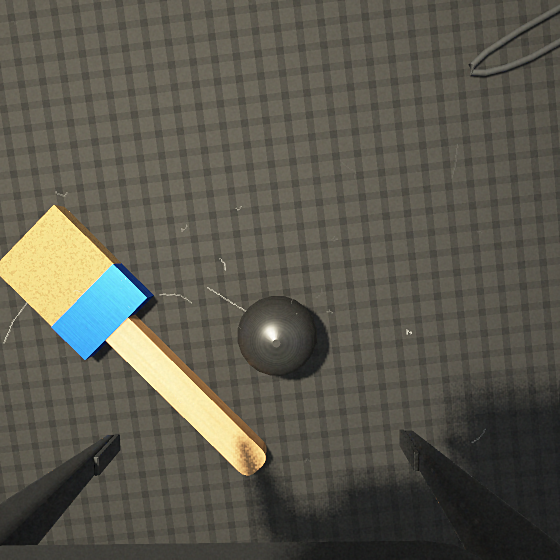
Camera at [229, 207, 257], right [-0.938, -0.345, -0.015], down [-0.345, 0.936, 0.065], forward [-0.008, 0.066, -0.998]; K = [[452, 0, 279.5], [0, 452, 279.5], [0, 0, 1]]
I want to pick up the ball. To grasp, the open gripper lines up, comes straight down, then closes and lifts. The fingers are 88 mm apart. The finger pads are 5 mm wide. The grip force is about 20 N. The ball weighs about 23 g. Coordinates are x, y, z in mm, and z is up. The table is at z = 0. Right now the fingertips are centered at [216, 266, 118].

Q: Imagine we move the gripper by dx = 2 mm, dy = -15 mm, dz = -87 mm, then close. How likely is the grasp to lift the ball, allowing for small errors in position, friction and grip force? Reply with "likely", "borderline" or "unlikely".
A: borderline

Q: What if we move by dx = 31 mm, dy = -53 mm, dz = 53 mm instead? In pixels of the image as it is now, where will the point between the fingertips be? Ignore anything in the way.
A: [183, 243]

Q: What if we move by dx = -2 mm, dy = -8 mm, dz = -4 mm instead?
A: [273, 413]

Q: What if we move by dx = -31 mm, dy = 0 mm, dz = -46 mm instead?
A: [336, 419]

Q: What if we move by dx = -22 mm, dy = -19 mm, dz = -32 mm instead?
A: [335, 380]
